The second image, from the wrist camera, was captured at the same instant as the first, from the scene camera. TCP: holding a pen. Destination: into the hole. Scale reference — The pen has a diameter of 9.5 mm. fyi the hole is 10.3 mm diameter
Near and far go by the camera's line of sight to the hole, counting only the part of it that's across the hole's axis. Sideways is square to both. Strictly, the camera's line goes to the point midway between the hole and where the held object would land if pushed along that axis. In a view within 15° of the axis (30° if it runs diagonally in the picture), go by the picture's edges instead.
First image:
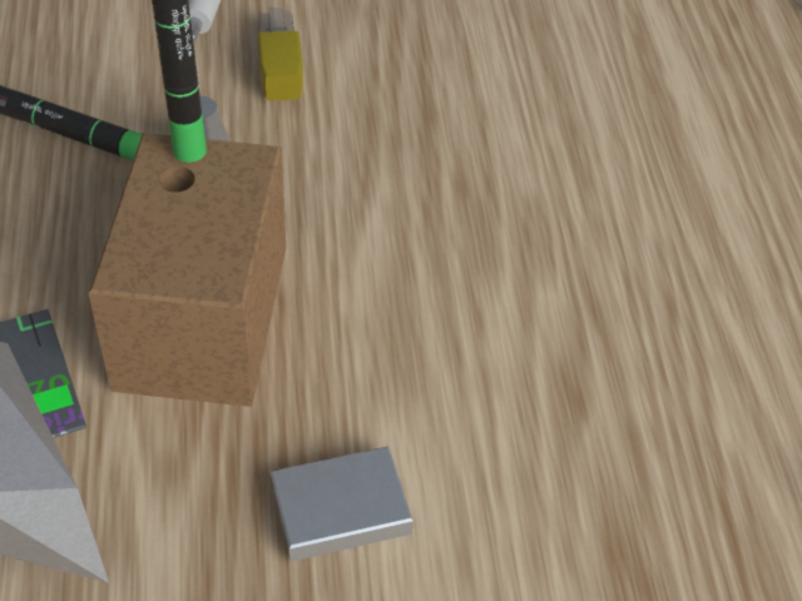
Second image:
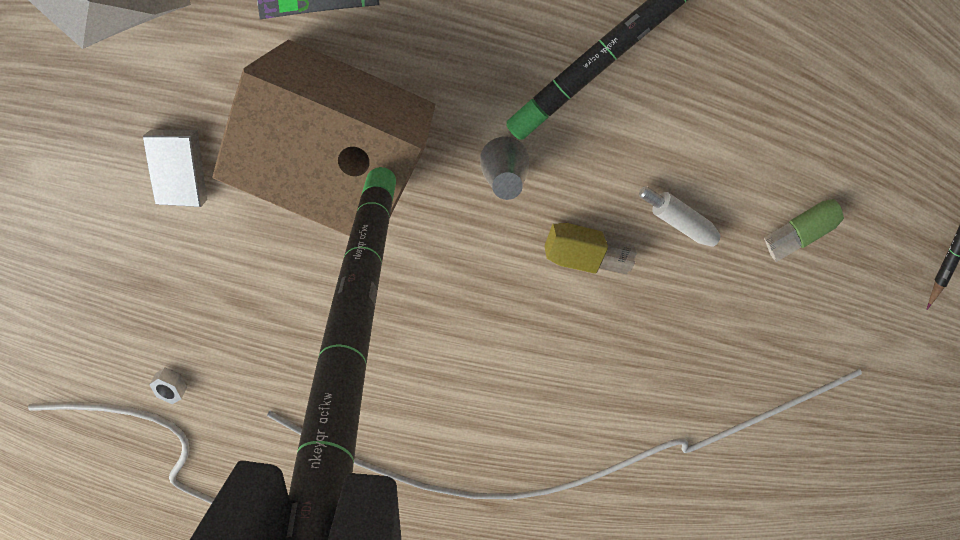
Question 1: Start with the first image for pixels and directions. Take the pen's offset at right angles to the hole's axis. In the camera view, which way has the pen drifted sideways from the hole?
To the right
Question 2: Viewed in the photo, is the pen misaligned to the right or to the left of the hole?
Right
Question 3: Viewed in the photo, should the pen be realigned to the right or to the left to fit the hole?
Left
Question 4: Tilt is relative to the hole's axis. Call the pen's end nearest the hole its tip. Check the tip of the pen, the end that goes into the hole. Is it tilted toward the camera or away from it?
Toward the camera
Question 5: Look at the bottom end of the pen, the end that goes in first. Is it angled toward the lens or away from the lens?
toward
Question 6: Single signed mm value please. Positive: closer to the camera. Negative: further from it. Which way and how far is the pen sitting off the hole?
-9
